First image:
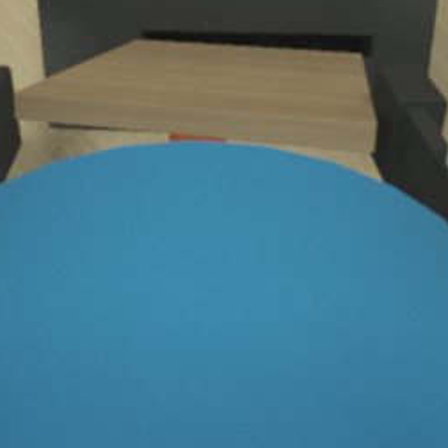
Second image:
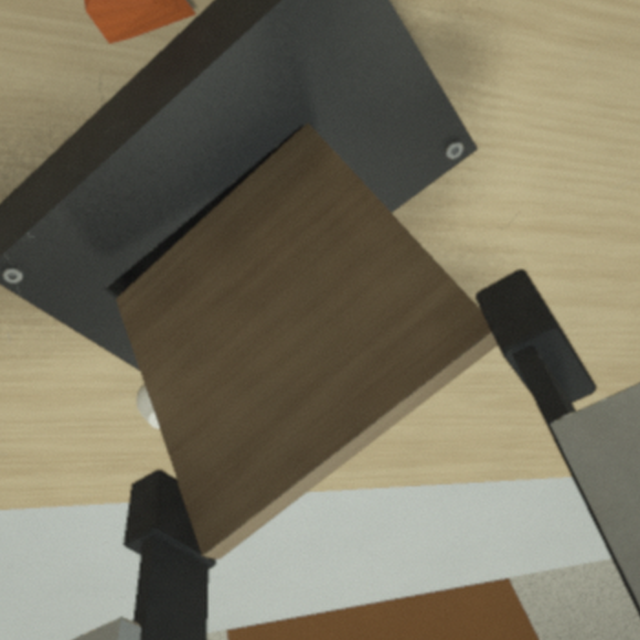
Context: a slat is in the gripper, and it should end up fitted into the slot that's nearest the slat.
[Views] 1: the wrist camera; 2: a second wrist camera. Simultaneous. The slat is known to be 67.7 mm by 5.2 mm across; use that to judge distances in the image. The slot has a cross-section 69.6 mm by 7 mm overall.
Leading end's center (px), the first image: (243, 55)
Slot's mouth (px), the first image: (254, 45)
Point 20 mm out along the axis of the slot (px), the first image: (254, 66)
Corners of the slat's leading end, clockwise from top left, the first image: (136, 39), (360, 53), (359, 71), (135, 56)
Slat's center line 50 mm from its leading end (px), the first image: (211, 90)
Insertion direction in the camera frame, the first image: [0.10, -0.34, 0.93]
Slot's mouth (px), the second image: (206, 221)
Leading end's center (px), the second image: (213, 219)
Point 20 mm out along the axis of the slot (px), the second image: (217, 265)
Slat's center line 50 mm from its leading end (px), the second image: (289, 351)
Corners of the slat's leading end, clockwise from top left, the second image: (115, 299), (307, 122), (318, 135), (129, 307)
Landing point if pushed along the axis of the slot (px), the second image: (211, 210)
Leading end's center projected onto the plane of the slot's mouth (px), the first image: (244, 50)
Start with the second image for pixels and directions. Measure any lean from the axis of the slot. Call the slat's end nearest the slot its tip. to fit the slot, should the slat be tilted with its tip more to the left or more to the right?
right
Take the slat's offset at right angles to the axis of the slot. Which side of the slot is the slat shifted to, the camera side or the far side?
The camera side, 3.1 mm.
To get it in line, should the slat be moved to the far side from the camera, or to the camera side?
To the far side from the camera, 3.1 mm.
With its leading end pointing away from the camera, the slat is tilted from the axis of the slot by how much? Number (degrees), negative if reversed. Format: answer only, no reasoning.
-3
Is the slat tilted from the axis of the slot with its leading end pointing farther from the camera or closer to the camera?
Closer
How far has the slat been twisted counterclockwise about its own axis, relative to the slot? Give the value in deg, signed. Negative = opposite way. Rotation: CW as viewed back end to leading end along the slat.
-1
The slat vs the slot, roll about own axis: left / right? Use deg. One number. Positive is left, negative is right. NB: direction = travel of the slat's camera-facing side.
-1
